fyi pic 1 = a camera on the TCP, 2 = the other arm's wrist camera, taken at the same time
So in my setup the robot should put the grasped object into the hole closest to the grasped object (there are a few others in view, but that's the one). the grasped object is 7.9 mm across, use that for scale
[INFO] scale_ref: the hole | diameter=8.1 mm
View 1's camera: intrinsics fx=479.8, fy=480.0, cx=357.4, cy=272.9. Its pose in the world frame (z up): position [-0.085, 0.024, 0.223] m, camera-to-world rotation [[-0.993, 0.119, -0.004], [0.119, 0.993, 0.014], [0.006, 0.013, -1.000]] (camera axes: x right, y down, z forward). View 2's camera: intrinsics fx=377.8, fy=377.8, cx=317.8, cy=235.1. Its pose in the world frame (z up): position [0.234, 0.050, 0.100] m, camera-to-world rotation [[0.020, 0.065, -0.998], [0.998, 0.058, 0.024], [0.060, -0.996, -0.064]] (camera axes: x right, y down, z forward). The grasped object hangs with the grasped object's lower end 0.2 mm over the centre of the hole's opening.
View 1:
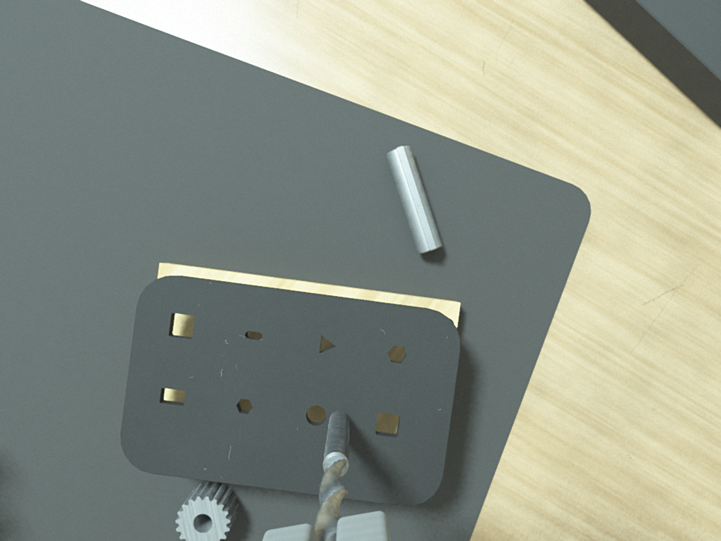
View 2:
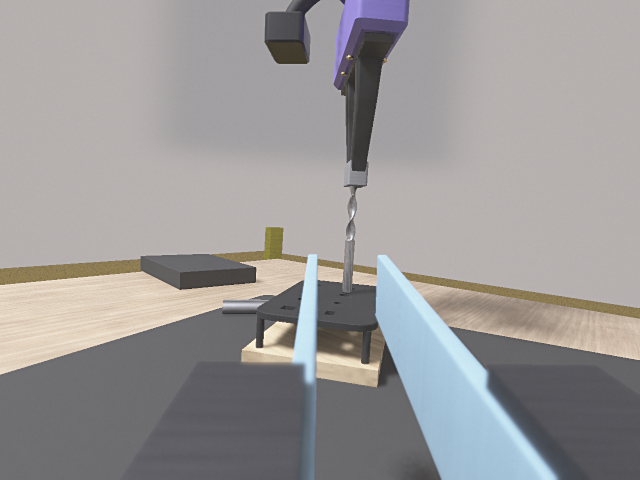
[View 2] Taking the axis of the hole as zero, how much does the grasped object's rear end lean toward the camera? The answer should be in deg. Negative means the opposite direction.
0
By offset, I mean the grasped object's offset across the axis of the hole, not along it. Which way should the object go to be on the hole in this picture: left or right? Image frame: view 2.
left
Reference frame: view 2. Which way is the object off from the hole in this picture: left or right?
right
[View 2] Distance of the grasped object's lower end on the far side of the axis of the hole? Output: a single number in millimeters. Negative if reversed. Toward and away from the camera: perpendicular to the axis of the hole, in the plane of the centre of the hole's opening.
9
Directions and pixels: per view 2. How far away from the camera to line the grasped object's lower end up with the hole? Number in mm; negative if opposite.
-9
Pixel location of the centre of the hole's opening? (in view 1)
x=316, y=415
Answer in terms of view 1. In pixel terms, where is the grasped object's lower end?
x=339, y=420
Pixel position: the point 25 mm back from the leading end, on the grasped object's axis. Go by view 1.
x=337, y=443
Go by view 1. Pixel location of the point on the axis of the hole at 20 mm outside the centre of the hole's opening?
x=311, y=433
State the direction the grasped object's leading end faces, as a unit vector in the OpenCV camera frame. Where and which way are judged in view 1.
[-0.01, -0.01, 1.00]
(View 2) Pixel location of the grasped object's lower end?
x=346, y=292
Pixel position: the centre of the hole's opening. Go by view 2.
x=344, y=295
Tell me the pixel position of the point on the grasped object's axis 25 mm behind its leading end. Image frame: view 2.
x=348, y=262
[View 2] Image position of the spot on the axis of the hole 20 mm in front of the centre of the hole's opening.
x=345, y=270
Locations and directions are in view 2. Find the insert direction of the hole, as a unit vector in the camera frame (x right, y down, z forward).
[-0.06, 1.00, 0.06]
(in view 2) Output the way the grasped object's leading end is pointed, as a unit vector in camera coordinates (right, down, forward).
[-0.06, 1.00, 0.06]
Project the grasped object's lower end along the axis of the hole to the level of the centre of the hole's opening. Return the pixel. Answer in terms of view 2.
x=346, y=292
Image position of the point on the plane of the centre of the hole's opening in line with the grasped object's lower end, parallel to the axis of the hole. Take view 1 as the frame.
x=339, y=420
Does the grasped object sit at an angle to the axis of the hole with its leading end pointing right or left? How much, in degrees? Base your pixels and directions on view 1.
0°
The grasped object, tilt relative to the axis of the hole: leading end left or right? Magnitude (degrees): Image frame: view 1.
0°
